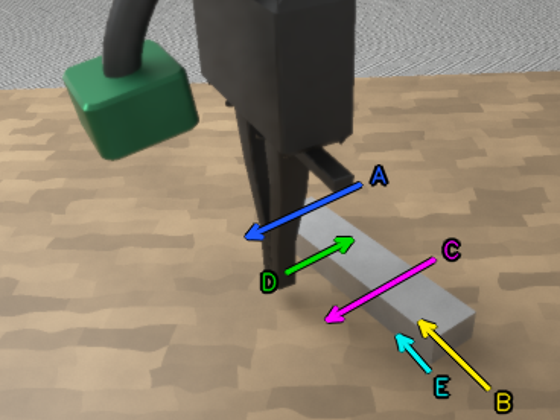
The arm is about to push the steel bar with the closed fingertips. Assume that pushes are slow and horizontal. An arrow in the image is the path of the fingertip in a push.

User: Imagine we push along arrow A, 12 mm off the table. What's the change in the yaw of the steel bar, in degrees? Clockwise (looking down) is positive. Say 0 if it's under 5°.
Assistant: -36
